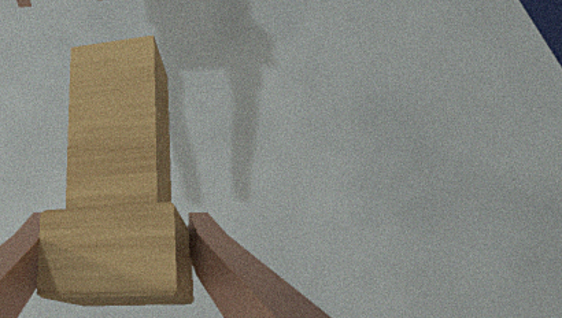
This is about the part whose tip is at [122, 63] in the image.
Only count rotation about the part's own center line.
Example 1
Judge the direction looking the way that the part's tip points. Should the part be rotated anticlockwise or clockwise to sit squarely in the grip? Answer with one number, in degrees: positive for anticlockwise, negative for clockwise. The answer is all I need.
-14
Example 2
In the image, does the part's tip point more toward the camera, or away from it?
Away
